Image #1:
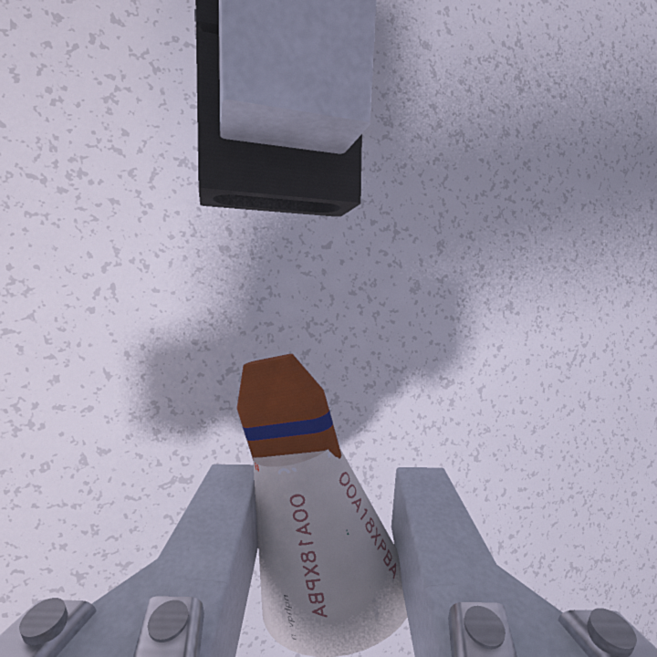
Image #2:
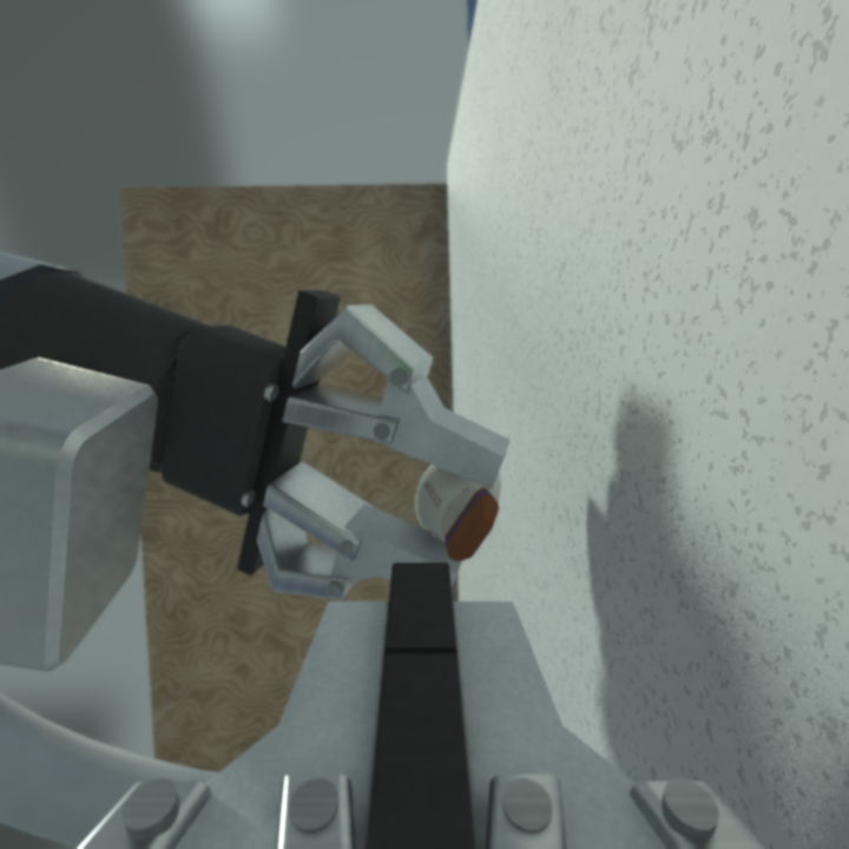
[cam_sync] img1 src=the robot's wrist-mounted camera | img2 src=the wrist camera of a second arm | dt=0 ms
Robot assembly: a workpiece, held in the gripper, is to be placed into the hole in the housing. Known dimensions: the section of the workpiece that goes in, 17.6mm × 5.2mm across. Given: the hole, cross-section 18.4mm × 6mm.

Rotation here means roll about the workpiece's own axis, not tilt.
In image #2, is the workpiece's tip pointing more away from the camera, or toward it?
toward

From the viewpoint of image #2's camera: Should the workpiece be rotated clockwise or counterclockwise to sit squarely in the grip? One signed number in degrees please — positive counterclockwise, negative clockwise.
16.3
